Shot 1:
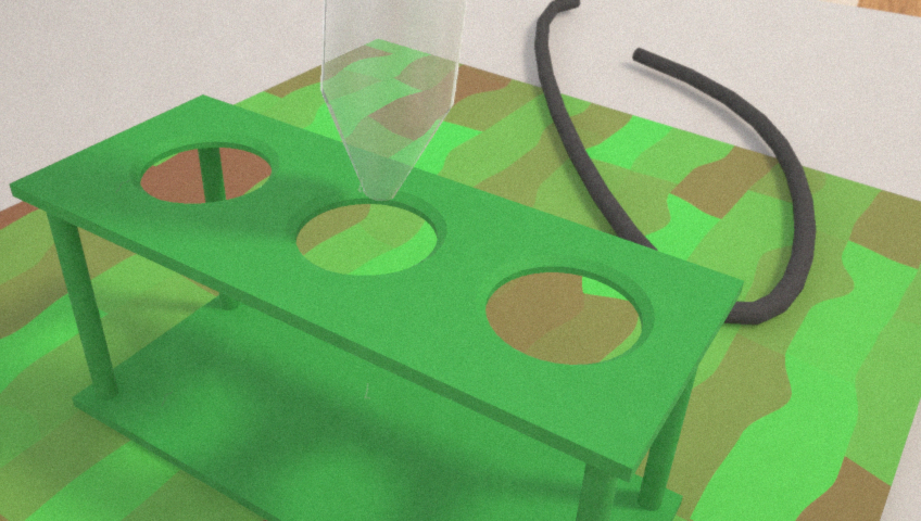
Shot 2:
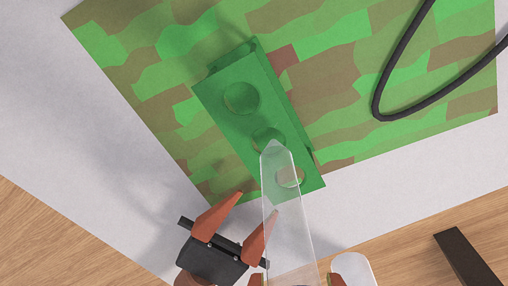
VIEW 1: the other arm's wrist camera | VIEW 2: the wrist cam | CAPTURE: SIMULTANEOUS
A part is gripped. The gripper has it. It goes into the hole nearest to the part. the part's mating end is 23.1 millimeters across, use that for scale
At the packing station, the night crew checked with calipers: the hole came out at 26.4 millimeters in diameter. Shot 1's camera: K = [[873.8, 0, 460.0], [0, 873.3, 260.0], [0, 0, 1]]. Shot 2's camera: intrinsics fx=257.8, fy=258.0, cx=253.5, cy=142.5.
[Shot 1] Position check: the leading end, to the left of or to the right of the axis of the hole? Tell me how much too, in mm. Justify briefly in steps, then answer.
Leading end at (380, 192), hole at (366, 228)
Gap along the axis ≈ 4.7 mm
Pushed straight in, it lands at (380, 213)
Its miss has a component of 13.7 px to the right
Scale that way ≈ 5.34 px/mm
Offset = 13.7 / 5.34 = 2.6 mm
Answer: Right, 2.6 mm
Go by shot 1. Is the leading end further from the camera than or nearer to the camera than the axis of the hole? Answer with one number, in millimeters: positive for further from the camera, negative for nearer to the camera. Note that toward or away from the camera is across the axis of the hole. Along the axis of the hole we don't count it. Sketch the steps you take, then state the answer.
Shot 1: leading end at (380, 192), hole at (366, 228)
Shot 2: leading end at (273, 141), hole at (267, 142)
Let g be the gap along the axis, d the offset away from shot 1's camera, and s the offset to the right in shot 1
s ≈ 2.6 mm
In shot 1 it looks 6.7 mm out along the axis: 0.84 g + 0.55 d - 0.01 s = 6.7
In shot 2 it looks -0.3 mm out along the axis: 0.52 g - 0.76 d + 0.39 s = -0.3
Solving: g = 4.7 mm, d = 5.0 mm
Answer: 5.0
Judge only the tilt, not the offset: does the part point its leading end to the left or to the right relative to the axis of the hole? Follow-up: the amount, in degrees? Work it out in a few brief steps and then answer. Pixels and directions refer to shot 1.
Leading end at (380, 192)
30 mm back along its center line: (392, 42)
If it were straight, that would be at (378, 38)
The difference has a component of 14.0 px to the right
At about 5.99 px/mm, that's 14.0 / 5.99 = 2.3 mm
Its tail end leans asin(2.3 / 30) = 4° that way, so its leading end points to the left
Answer: Left, 4 degrees
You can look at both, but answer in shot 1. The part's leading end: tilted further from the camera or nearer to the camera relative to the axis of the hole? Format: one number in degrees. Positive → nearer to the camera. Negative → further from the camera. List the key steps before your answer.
If it were straight, the part would be seen about 59° from end-on
It's seen about 57° from end-on
Its tail end leans 59 - 57 = 2° nearer to the camera, so its leading end points further from the camera
Answer: -2
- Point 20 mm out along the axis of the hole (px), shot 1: (364, 131)
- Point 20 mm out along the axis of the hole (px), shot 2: (267, 156)
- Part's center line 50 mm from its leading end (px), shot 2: (280, 188)
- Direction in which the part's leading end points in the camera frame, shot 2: [-0.02, -0.58, 0.82]
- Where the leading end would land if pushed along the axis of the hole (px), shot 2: (273, 138)
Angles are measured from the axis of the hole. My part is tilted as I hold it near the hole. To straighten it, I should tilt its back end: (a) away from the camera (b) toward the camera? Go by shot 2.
b
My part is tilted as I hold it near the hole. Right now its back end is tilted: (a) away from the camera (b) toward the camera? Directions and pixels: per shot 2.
a
